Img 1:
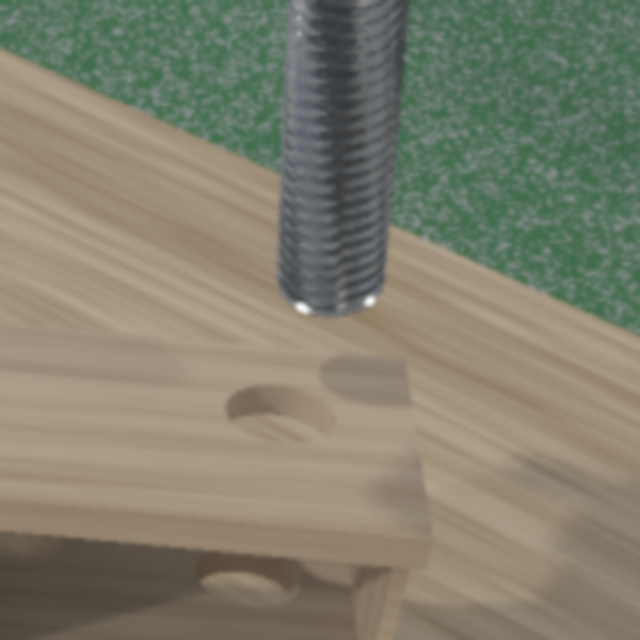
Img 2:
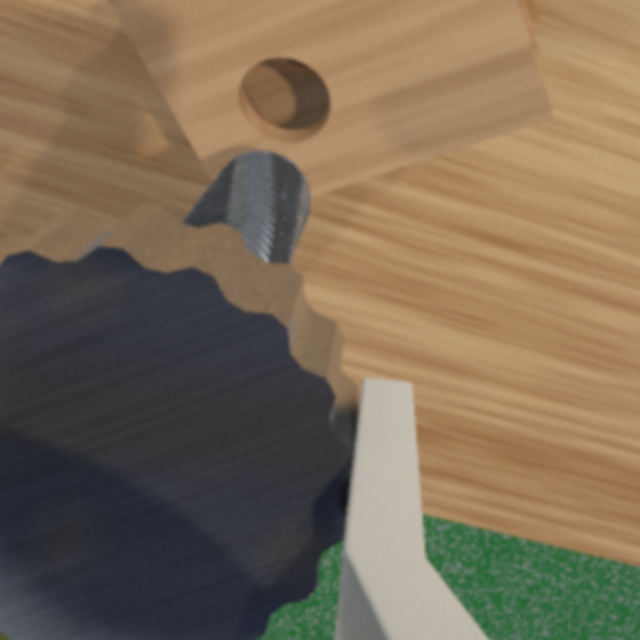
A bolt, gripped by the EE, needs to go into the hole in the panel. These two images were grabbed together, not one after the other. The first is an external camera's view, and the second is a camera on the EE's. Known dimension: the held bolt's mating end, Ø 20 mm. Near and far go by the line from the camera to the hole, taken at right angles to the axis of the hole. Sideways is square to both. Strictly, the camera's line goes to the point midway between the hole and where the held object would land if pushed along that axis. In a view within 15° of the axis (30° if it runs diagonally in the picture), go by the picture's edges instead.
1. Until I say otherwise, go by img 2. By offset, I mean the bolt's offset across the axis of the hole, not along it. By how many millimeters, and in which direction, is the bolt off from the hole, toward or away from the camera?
10.9 mm away from the camera
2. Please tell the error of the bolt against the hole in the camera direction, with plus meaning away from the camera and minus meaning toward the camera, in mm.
+10.9 mm
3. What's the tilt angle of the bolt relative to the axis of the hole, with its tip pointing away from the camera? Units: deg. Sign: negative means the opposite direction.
+15
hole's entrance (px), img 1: (280, 413)
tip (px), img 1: (330, 283)
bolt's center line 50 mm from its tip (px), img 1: (344, 62)
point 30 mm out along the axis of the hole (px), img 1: (308, 270)
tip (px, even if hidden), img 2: (264, 195)
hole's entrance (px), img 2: (284, 101)
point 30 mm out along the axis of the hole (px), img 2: (262, 165)
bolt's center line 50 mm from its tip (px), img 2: (220, 275)
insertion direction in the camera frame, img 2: [0.00, -0.57, 0.82]
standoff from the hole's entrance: 22.6 mm
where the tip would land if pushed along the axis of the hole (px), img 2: (280, 145)
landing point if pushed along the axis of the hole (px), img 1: (308, 389)
